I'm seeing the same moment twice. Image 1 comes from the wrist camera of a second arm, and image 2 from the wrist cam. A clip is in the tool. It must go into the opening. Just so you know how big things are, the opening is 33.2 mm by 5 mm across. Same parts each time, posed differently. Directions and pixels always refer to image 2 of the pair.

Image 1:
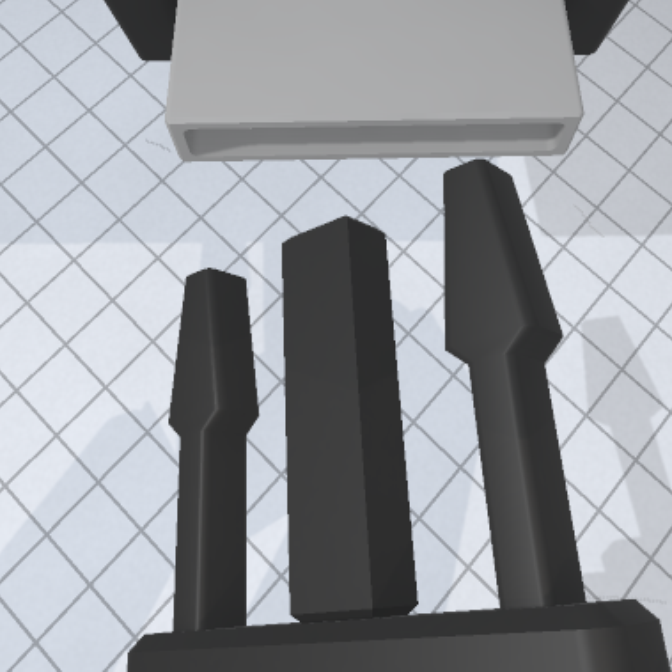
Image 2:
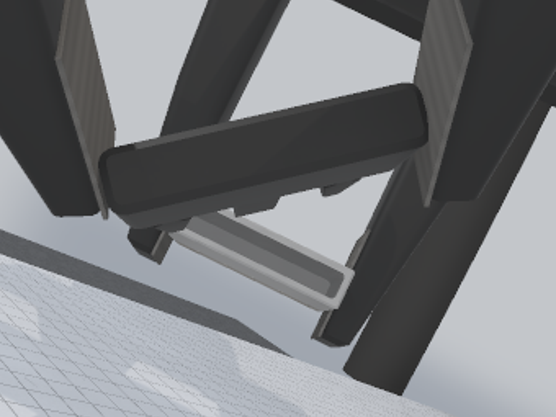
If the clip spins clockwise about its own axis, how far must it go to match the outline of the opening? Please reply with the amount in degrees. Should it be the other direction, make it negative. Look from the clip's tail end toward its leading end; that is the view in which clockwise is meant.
39
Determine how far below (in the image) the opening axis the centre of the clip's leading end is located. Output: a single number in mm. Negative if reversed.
-7
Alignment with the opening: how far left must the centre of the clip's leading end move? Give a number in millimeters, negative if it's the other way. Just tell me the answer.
-1
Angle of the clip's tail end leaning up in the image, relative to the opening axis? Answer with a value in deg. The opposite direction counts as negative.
-1
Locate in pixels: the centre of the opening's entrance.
(256, 246)
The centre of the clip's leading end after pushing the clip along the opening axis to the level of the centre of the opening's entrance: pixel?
(251, 210)

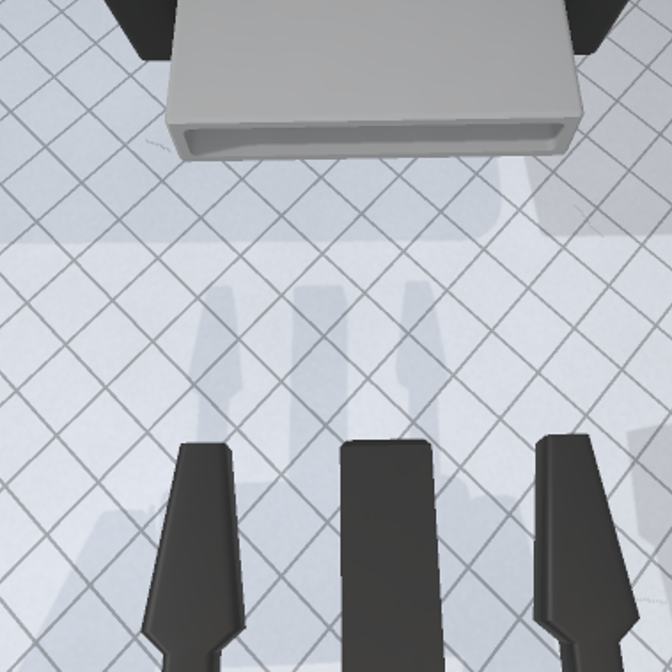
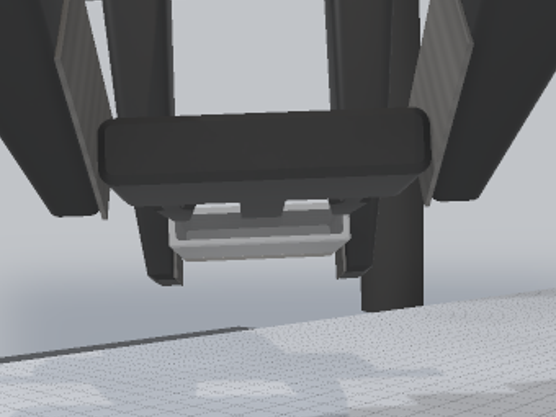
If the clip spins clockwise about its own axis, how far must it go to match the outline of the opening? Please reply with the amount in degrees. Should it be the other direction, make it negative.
0
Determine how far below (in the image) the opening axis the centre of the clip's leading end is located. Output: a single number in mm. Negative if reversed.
0
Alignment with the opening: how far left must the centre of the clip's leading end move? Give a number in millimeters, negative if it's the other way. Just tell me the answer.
0
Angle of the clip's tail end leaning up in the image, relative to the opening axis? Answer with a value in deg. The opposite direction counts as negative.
0
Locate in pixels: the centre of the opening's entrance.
(259, 224)
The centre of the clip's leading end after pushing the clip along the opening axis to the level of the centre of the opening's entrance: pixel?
(259, 224)

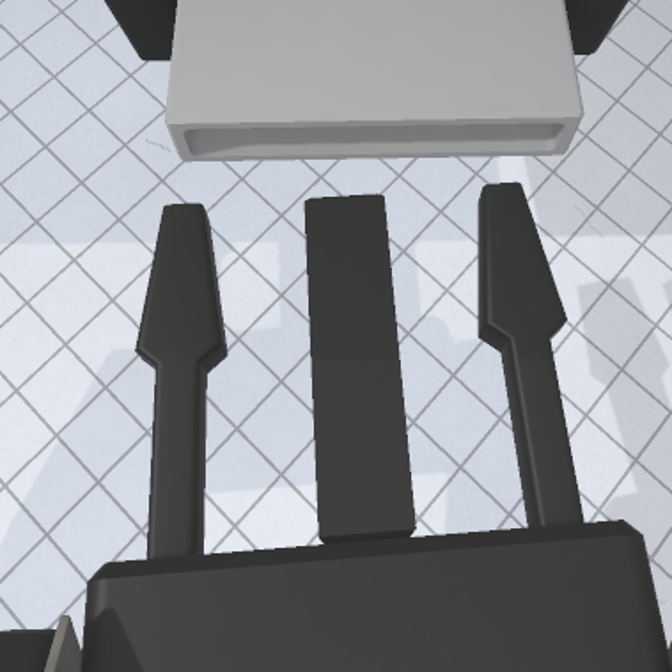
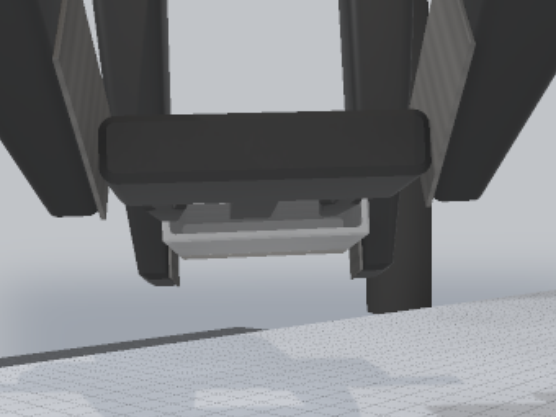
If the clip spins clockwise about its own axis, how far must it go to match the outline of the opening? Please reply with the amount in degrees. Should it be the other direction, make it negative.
0
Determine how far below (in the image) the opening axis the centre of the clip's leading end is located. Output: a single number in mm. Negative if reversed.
-1
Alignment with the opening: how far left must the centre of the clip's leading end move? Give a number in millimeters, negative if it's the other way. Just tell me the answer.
-3
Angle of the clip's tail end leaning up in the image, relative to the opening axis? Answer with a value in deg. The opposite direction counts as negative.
0
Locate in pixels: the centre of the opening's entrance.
(265, 216)
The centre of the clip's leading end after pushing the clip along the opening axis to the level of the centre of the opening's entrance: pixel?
(249, 211)

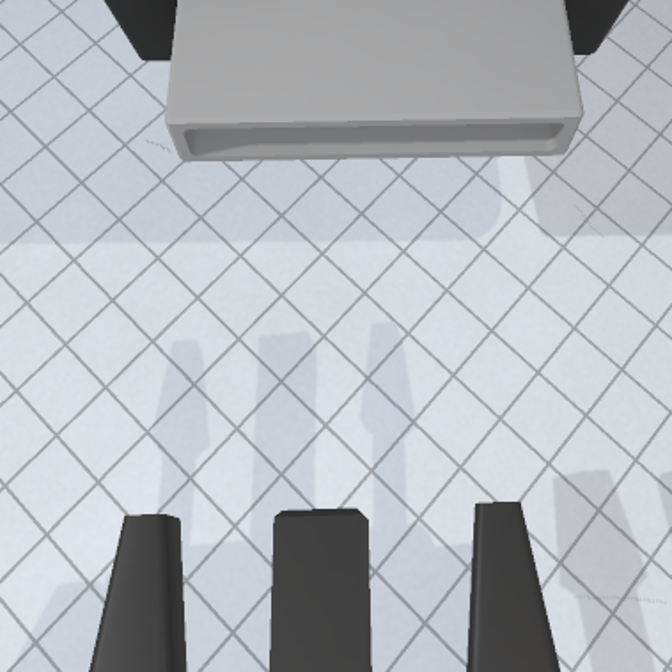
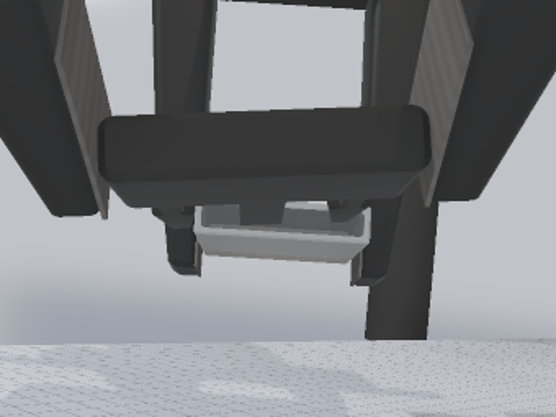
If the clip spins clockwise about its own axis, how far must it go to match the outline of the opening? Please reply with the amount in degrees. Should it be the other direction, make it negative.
6
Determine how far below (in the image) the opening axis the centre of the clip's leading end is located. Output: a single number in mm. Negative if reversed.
4
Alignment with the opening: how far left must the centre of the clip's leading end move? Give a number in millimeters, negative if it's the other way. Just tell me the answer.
-5
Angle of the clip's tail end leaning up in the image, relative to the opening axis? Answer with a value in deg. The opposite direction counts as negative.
0
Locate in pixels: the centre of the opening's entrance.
(282, 219)
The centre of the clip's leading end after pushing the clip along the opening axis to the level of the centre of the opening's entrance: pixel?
(258, 238)
